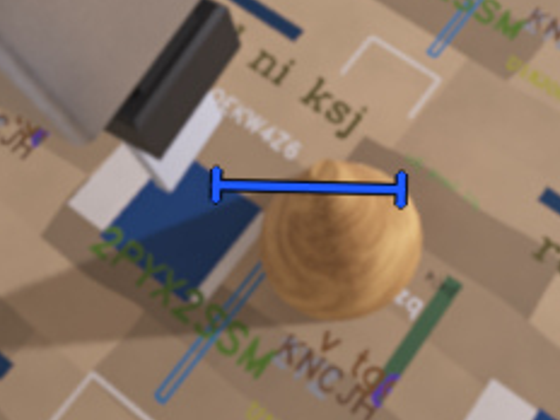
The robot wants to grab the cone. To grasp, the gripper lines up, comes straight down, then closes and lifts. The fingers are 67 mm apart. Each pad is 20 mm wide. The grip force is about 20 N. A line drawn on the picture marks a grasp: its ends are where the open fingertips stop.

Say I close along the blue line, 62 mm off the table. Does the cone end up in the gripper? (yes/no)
yes
